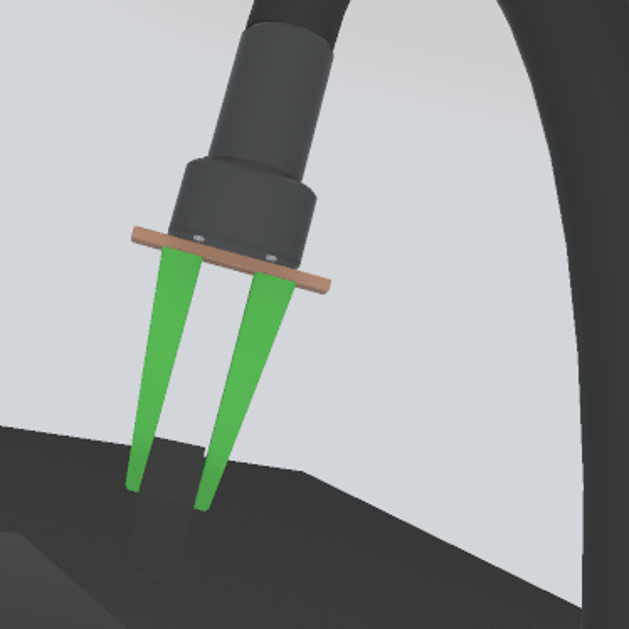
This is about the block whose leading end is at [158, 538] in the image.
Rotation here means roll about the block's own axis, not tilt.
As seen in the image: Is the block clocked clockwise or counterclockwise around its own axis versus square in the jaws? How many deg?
counterclockwise, 5°
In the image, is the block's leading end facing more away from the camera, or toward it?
toward
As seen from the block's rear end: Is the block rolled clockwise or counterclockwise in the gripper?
clockwise
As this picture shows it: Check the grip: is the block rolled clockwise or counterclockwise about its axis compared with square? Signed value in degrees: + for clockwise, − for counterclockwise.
-5
